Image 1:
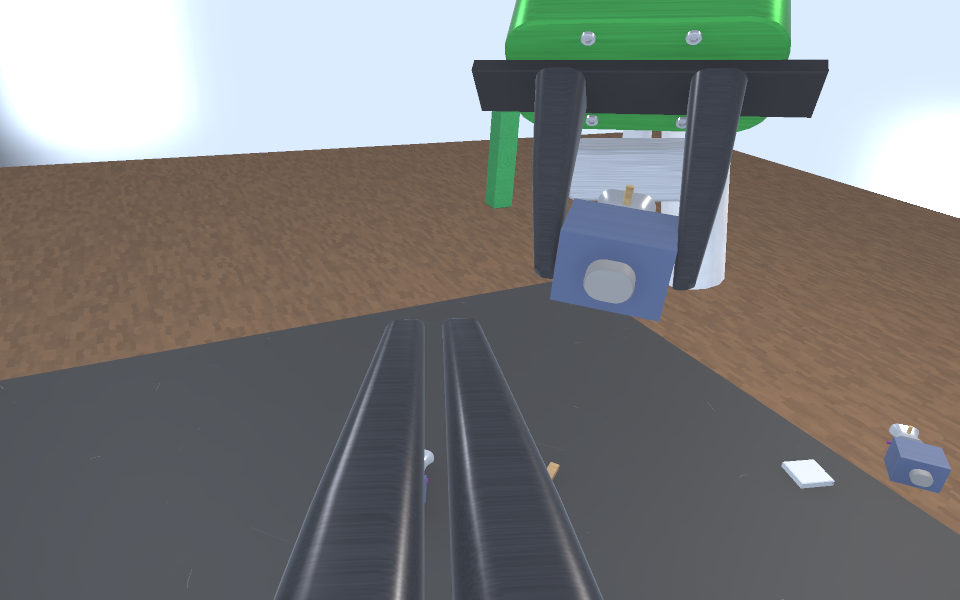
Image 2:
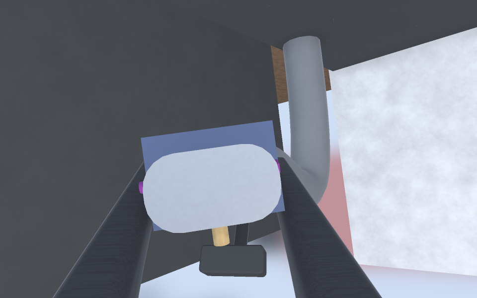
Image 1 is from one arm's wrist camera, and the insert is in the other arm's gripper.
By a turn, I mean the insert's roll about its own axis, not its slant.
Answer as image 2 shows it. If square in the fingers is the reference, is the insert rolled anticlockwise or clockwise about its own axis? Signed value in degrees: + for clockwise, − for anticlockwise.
-7
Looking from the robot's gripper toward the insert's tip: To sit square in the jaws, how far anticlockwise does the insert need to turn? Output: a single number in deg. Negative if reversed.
-7
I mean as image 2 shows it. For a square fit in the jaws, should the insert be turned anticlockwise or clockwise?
Clockwise
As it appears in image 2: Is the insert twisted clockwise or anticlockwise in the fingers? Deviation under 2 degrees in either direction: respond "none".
Anticlockwise
